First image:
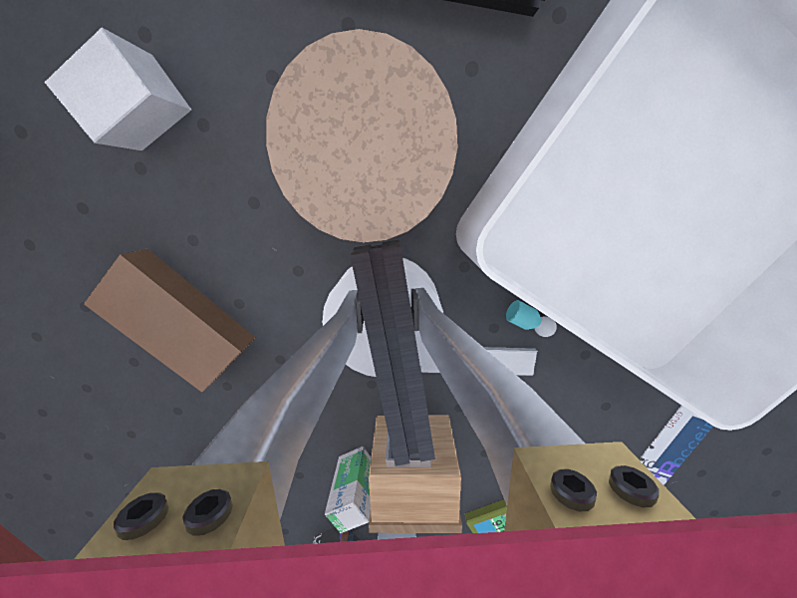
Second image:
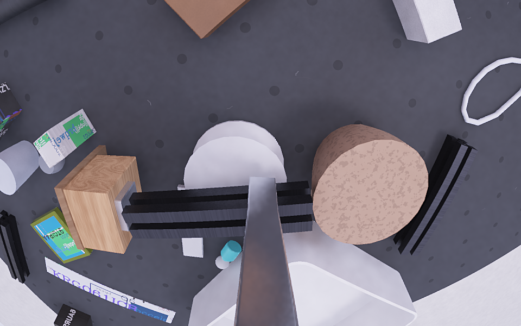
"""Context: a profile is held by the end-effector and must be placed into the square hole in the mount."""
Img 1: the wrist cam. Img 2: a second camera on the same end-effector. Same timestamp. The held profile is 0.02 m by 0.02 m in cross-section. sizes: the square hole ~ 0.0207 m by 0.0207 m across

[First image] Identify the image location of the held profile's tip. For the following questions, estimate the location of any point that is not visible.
[413, 447]

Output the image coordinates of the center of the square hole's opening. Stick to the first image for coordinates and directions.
[408, 443]

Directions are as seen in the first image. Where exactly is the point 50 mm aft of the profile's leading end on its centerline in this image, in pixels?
[397, 363]

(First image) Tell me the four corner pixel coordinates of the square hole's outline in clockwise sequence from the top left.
[390, 429], [426, 429], [428, 458], [388, 458]

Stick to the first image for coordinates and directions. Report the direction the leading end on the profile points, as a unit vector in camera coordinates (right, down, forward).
[0.16, 0.93, 0.32]

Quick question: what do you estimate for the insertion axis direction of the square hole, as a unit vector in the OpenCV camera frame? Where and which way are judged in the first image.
[0.02, 0.95, 0.32]

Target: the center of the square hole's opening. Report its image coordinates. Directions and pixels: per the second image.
[131, 206]

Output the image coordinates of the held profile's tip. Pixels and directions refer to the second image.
[132, 215]

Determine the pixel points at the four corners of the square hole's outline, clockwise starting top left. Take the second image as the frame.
[134, 183], [139, 209], [128, 229], [121, 201]

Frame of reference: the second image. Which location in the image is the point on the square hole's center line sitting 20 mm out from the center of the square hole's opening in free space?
[161, 208]

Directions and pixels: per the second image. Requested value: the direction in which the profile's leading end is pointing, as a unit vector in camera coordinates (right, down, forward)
[-1.00, 0.08, 0.05]

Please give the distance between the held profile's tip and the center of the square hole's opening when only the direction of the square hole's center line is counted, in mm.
2.5 mm

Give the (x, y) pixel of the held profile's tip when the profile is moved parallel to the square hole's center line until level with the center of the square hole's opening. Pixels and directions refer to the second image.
[129, 215]

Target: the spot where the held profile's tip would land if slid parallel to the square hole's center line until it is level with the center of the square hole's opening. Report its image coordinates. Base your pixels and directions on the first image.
[413, 451]

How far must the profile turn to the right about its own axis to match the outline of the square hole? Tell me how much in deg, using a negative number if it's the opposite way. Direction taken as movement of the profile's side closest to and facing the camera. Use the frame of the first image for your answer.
-4

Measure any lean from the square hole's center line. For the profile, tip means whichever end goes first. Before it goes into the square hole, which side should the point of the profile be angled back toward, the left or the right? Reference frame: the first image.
It should be angled back toward the left.

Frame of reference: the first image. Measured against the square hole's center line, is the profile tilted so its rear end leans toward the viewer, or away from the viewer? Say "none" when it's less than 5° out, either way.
none

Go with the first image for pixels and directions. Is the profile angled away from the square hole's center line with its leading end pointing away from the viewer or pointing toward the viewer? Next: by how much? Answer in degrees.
Away, 1°

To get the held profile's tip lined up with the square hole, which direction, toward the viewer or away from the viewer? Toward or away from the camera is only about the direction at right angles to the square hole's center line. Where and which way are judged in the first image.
Away

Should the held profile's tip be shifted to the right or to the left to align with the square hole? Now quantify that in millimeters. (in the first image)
Left, 2.7 mm

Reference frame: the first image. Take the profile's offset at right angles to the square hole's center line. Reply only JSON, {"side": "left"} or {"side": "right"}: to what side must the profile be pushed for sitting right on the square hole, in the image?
{"side": "left"}

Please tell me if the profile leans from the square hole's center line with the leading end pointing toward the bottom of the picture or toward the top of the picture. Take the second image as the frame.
Down

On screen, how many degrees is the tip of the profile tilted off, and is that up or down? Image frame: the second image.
6°, down
